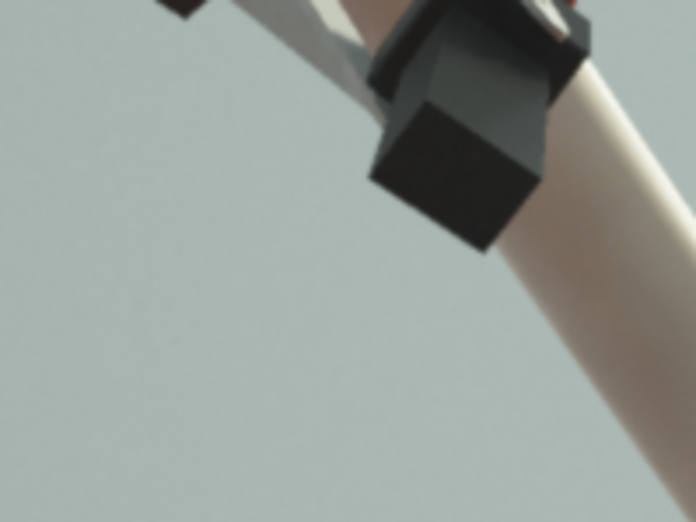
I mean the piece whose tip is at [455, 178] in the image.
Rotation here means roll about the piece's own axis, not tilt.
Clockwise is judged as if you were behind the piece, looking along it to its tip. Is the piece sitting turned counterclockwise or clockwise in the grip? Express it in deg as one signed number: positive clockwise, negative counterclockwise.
13
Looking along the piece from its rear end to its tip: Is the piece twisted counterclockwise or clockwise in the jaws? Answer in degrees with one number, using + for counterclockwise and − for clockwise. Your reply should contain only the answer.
-13
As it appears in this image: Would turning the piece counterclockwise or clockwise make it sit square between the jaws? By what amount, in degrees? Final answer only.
Clockwise, 13°
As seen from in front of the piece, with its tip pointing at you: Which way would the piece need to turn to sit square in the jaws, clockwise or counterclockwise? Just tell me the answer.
Clockwise
